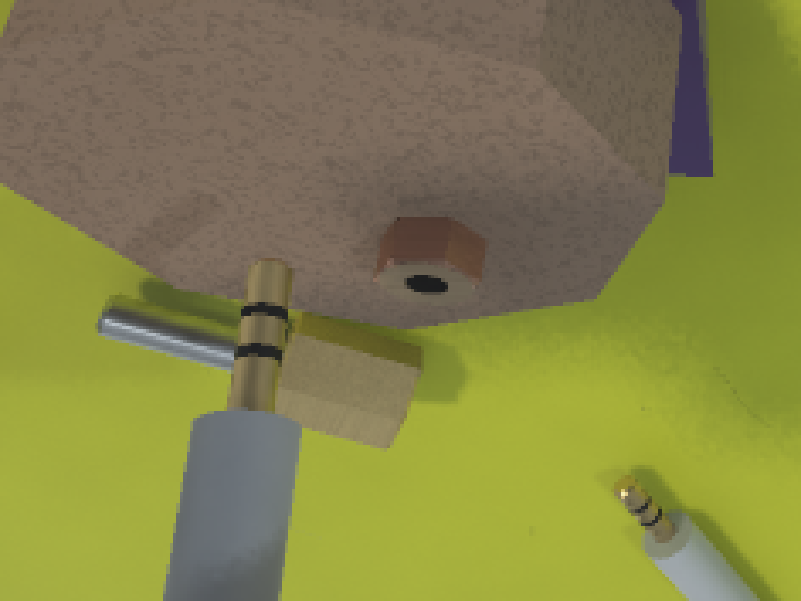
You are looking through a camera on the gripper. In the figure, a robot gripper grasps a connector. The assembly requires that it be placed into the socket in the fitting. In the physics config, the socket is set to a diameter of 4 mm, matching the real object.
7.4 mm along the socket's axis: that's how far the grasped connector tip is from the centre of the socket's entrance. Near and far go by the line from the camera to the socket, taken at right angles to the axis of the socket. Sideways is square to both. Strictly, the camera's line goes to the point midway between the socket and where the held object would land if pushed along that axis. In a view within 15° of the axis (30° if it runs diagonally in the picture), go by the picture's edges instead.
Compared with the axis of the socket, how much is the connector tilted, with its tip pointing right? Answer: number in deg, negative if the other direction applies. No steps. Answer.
-4
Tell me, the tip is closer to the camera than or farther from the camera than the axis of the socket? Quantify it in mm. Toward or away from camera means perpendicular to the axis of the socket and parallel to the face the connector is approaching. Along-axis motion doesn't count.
15 mm closer
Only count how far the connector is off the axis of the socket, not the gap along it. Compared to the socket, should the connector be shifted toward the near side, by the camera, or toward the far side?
Toward the far side, 15 mm.
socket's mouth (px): (426, 284)
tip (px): (272, 264)
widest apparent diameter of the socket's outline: 44 px
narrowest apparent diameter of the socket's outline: 18 px
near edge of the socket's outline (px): (429, 275)
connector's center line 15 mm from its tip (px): (245, 439)
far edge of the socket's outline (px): (424, 293)
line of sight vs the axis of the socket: 65°
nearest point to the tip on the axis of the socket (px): (413, 356)
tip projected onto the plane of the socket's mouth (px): (291, 186)
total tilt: 4°
